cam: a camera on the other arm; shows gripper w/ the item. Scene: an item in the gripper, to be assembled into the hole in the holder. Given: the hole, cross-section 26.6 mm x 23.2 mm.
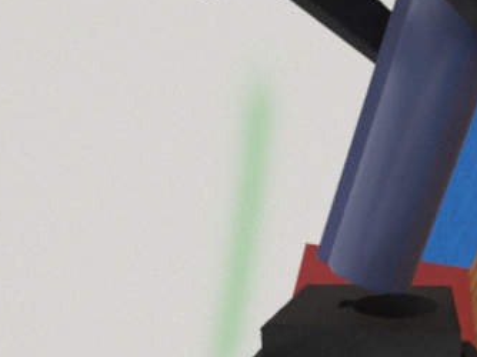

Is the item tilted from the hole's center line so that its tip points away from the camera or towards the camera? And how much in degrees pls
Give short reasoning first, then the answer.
If it were straight, the item would be seen about 77° from end-on
It's seen about 77° from end-on
Its back end leans 77 - 77 = 0°
Answer: 0 degrees

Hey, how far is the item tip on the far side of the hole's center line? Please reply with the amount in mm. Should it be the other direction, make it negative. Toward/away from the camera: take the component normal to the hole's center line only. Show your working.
Tip at (368, 279), hole at (394, 304)
Gap along the axis ≈ 8.6 mm
Pushed straight in, it lands at (368, 311)
Its miss has a component of 6.6 px towards the camera
Scale that way ≈ 1.11 px/mm
Offset = 6.6 / 1.11 = 5.9 mm
Answer: -5.9

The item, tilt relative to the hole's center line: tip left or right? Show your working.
Tip at (368, 279)
50 mm back along its center line: (437, 76)
If it were straight, that would be at (364, 64)
The difference has a component of 73.2 px right
At about 4.42 px/mm, that's 73.2 / 4.42 = 16.6 mm
Its back end leans asin(16.6 / 50) = 19° that way, so its tip points left
Answer: left

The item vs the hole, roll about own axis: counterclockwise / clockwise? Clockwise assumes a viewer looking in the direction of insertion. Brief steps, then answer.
Across its tip, its midline runs from (328, 262) to (409, 296)
Matched to the hole, that would run from (325, 263) to (411, 294)
So it's rolled about 12° clockwise
Answer: clockwise
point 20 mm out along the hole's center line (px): (394, 230)
